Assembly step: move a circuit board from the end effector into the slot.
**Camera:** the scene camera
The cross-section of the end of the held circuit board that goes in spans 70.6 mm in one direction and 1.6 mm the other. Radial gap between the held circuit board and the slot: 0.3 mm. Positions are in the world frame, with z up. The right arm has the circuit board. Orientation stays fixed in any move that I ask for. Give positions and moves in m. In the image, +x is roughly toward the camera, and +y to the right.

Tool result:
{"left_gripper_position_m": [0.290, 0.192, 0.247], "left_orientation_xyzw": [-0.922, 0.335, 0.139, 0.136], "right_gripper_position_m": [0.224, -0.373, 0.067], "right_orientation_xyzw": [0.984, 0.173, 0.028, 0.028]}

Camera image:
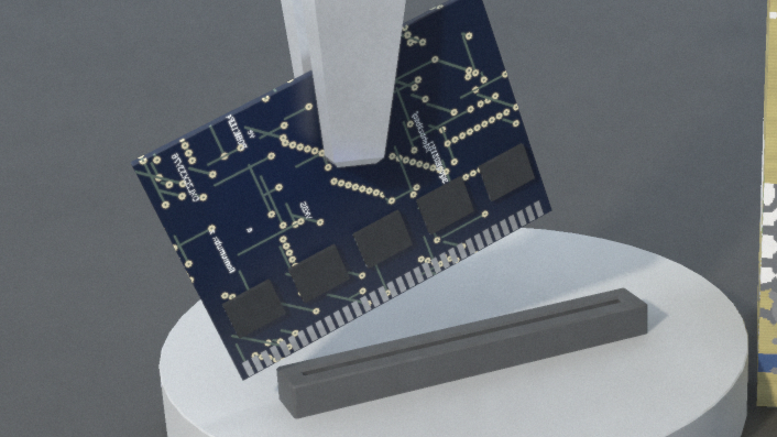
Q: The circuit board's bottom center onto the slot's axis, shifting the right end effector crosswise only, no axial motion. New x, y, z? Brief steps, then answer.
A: Now at [0.224, -0.373, 0.067]
Move by [-0.004, 0.013, 0.000]
x: 0.224 - 0.004 = 0.220
y: -0.373 + 0.013 = -0.360
z: 0.067 + 0.000 = 0.067
Final answer: [0.220, -0.360, 0.067]
